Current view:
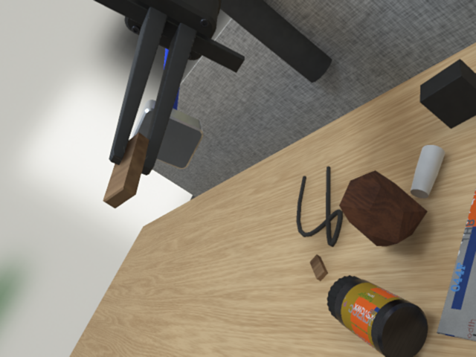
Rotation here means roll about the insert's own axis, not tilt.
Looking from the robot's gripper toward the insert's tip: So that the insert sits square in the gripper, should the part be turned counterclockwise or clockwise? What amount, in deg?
Clockwise, 20°

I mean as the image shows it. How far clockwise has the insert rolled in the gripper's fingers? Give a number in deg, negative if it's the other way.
20

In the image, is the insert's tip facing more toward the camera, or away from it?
Toward
